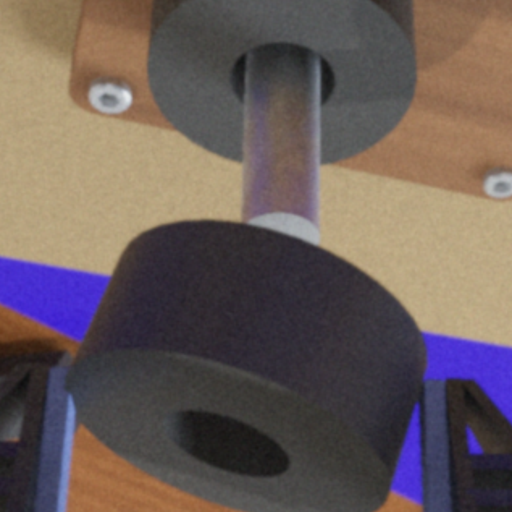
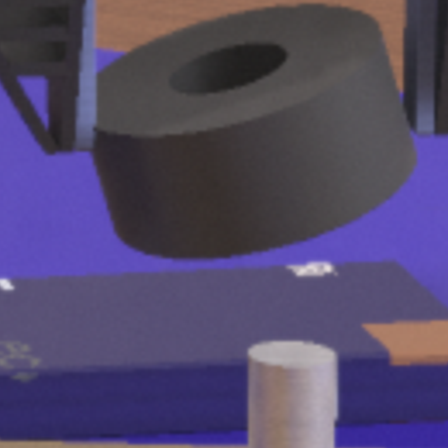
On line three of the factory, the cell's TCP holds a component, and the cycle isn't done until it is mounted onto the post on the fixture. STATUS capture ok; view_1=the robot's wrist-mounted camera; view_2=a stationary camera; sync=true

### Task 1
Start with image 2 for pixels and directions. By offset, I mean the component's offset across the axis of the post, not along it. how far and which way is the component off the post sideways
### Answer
3 mm left
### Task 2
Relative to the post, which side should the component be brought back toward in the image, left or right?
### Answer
Right
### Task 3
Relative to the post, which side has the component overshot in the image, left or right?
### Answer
Left
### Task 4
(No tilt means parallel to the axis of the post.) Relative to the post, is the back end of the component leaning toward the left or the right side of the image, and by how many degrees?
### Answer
Toward the left side, 15 degrees
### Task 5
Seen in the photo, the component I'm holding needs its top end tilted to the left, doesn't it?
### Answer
No
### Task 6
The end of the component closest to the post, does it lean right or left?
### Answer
It leans right.
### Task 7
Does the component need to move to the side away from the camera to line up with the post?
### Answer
No
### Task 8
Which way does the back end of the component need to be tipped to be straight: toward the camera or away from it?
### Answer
The back end needs to be tipped away from the camera.
